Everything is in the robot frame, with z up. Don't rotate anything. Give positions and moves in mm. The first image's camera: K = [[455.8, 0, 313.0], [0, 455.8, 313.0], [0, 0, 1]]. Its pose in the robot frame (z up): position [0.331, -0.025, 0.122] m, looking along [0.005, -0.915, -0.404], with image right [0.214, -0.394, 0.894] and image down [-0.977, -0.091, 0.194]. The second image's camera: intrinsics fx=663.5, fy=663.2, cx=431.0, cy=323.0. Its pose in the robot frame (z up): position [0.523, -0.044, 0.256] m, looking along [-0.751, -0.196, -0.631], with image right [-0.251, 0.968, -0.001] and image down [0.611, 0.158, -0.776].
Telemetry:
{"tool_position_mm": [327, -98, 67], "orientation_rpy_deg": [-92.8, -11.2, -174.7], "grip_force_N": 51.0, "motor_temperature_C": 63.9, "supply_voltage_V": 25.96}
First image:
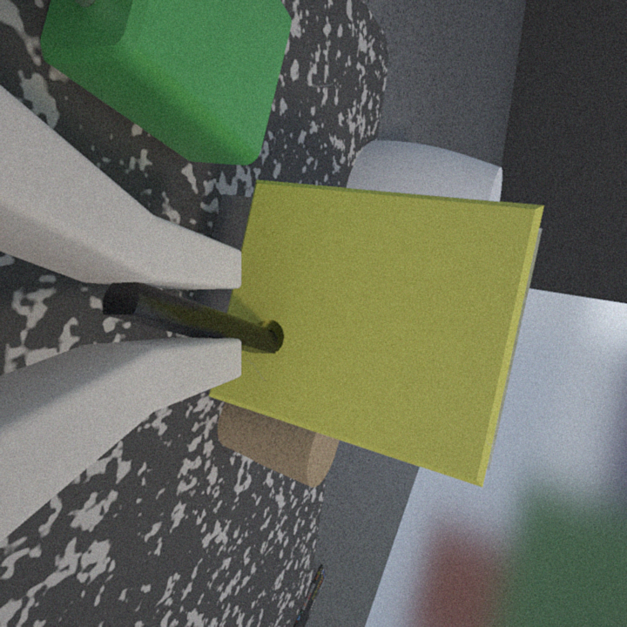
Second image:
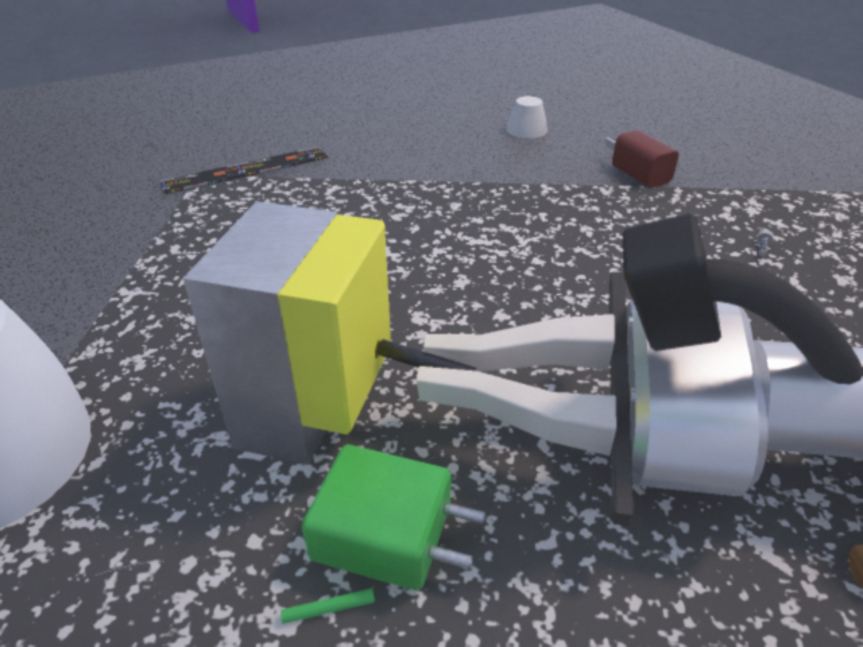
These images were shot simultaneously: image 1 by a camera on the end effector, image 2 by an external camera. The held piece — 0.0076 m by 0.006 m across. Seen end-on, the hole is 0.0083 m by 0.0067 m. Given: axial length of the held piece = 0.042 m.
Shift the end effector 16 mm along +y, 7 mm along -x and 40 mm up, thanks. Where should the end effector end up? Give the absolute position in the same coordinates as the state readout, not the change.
[320, -82, 107]
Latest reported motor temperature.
63.9 C
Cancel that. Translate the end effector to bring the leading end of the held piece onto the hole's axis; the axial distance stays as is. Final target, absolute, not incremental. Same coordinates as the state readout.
[329, -98, 67]
